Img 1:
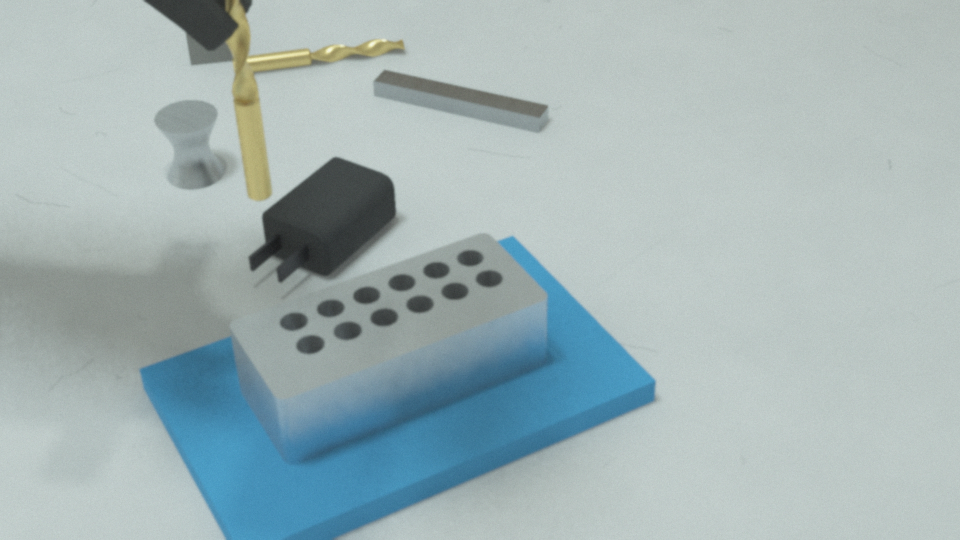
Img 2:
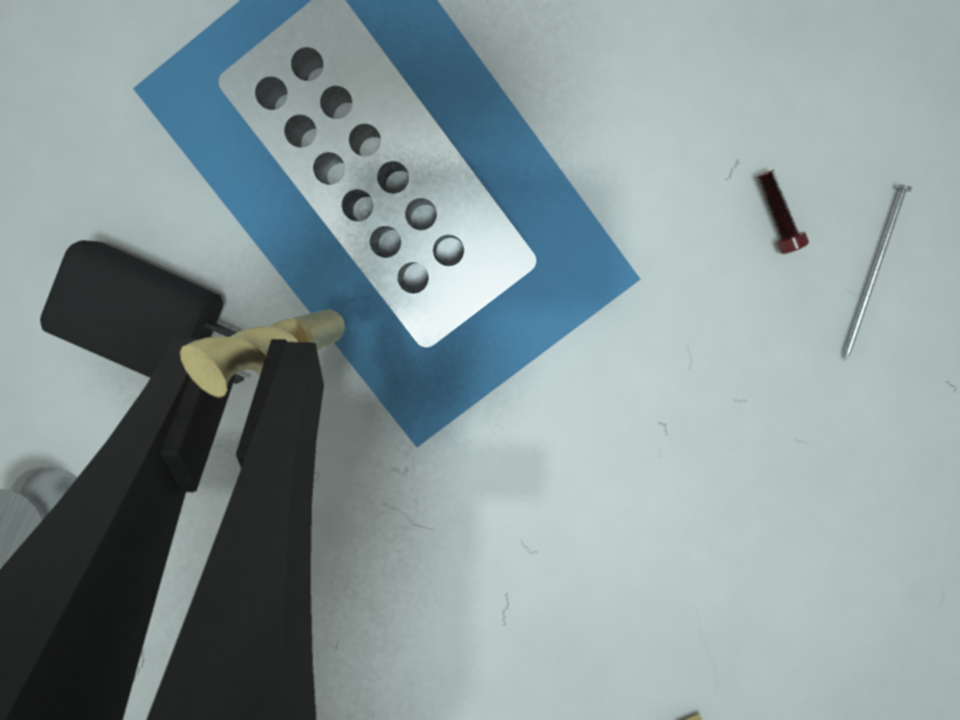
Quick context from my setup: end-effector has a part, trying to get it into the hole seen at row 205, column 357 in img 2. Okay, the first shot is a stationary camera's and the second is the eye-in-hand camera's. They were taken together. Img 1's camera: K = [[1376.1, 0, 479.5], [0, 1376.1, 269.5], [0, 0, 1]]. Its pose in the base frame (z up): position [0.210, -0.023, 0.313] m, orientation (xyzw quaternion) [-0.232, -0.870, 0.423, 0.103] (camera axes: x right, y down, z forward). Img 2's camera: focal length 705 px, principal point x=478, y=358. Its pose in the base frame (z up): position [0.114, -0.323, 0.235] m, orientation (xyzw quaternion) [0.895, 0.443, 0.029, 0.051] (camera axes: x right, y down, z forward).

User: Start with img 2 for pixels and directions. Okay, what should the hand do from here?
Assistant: Shift the part 0.0016 m right and 0.0310 m up in the image. Then slide it straight in.

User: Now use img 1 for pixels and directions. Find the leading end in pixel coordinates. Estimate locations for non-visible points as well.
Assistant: x=260, y=195

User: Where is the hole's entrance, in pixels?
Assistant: x=366, y=295

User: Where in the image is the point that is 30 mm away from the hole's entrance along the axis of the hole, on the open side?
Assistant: x=359, y=219

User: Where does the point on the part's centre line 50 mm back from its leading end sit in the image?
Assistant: x=239, y=51

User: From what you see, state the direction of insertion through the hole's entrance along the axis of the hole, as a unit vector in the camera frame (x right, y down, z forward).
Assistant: [0.02, 0.78, 0.62]

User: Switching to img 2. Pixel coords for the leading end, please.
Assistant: x=328, y=326

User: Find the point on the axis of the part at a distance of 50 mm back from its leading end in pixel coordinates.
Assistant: x=267, y=348

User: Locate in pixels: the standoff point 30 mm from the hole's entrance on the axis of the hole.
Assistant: x=336, y=192

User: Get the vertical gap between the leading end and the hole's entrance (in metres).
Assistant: 0.0352 m

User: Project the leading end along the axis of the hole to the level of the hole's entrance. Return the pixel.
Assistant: x=354, y=317

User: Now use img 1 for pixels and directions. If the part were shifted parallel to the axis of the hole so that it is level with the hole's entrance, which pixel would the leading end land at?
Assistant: x=273, y=285
